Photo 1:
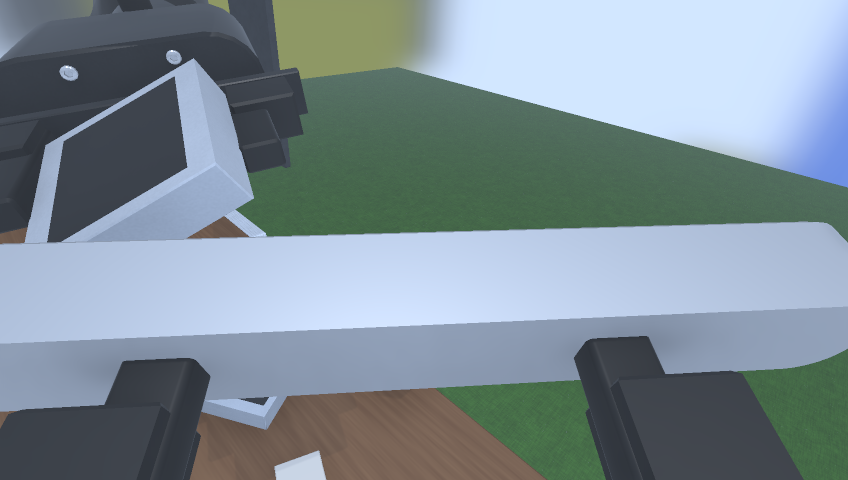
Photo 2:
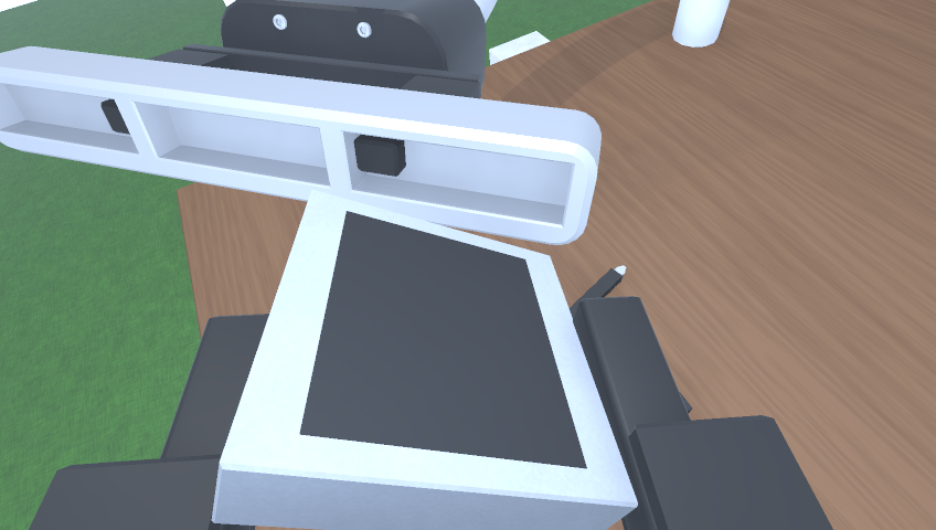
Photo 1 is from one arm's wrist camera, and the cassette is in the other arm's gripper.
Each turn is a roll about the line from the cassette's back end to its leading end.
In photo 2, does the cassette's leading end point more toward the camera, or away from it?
away
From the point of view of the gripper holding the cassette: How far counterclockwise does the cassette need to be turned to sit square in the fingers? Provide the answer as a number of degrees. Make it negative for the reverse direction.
21
